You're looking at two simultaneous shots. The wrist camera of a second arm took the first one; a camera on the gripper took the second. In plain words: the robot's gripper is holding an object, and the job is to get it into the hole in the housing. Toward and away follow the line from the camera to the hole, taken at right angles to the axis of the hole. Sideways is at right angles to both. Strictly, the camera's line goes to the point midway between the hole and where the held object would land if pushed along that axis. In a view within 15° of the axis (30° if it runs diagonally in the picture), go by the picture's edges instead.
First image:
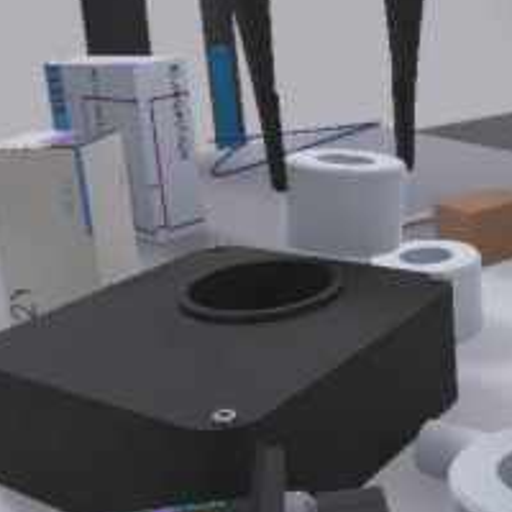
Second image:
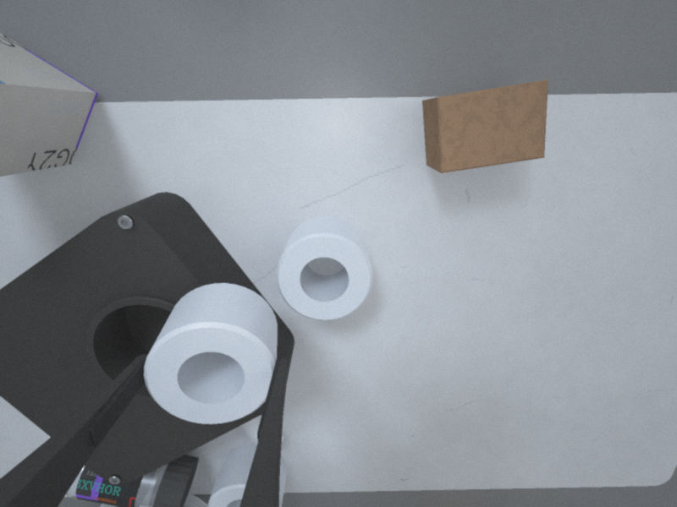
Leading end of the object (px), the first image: (340, 240)
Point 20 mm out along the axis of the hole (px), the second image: (119, 392)
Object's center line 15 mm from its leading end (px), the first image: (343, 191)
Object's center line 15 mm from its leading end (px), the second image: (217, 357)
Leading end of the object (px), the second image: (224, 330)
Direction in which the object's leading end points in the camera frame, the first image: [-0.06, 0.98, 0.21]
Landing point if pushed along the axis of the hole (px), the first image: (341, 252)
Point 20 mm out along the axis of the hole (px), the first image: (253, 213)

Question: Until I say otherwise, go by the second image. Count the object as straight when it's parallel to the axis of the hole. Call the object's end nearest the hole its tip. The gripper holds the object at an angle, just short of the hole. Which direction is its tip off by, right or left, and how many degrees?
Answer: Left, 7.2 degrees

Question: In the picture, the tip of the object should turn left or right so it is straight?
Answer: right
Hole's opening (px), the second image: (150, 353)
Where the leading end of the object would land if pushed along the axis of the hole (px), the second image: (227, 324)
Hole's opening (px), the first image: (260, 283)

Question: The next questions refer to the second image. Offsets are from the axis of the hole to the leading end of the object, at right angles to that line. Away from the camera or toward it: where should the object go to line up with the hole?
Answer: Away from it

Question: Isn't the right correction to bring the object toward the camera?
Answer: No

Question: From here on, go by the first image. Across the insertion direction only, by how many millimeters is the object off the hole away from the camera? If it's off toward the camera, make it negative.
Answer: +20.9 mm

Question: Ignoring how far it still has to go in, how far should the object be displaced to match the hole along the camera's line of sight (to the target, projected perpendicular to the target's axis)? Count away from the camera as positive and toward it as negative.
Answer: -20.9 mm

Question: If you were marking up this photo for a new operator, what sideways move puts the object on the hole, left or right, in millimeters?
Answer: Left, 23.7 mm

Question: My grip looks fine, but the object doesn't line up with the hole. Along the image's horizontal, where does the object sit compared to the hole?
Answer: To the right of it.
